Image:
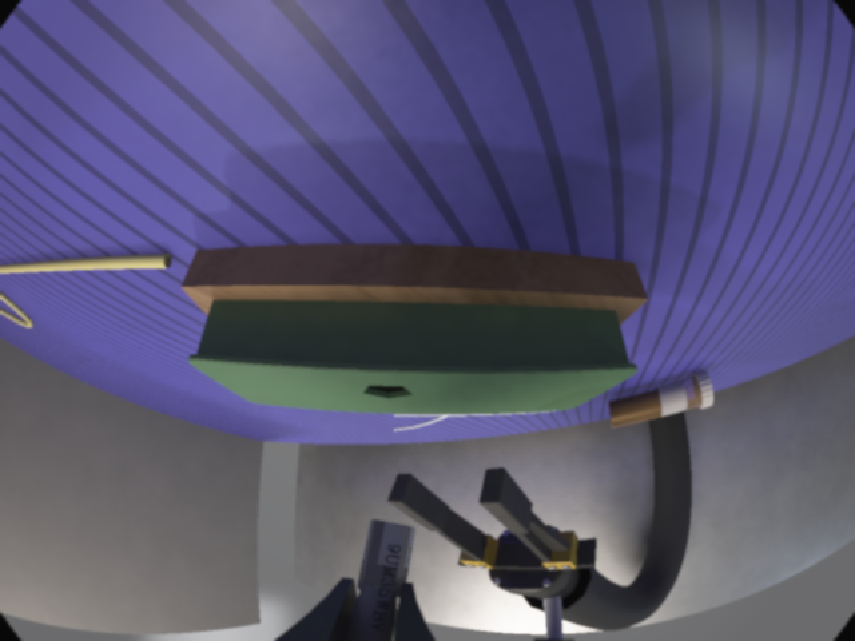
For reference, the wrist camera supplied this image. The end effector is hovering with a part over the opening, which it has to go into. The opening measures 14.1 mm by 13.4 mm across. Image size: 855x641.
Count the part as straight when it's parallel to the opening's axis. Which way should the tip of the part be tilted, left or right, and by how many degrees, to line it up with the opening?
Left, 10 degrees
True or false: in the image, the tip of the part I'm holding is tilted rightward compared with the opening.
True
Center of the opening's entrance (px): (387, 391)
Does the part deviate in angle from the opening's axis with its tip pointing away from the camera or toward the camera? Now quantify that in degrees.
10 degrees away
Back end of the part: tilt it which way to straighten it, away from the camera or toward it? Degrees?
Away from the camera, 10°
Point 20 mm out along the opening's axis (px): (384, 466)
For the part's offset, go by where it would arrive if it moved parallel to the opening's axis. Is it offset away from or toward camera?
Away
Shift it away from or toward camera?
Toward
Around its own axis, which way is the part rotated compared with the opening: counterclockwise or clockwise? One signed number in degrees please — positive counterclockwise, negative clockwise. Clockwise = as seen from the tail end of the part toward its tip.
3
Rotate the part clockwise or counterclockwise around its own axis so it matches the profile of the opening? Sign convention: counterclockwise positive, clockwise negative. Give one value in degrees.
-3
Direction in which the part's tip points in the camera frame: [0.15, -0.77, 0.62]
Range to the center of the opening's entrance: 8.7 cm
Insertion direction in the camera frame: [0.00, -0.88, 0.47]
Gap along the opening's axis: 37.0 mm
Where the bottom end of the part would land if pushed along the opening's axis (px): (394, 404)
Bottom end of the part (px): (392, 523)
